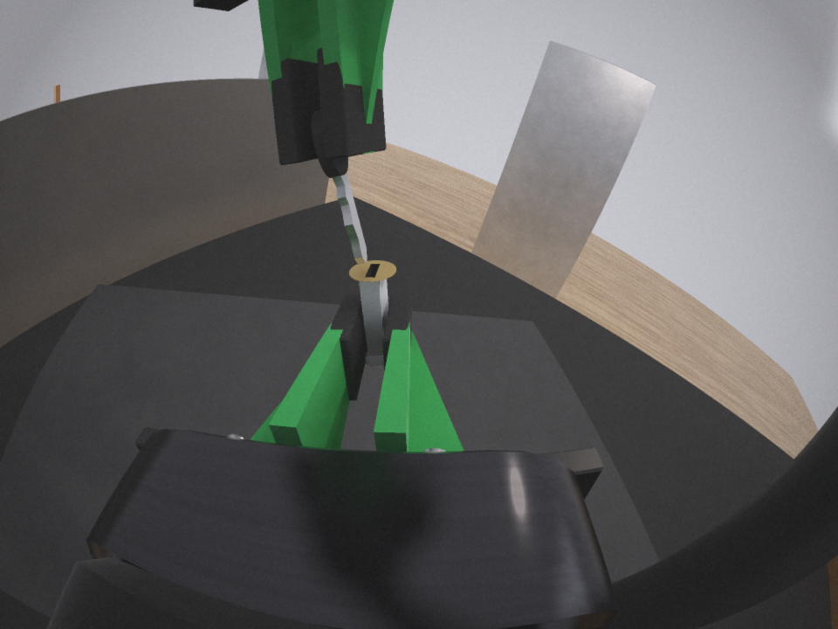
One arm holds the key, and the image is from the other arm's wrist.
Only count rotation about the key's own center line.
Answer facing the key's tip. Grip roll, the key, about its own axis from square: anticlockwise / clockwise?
Clockwise
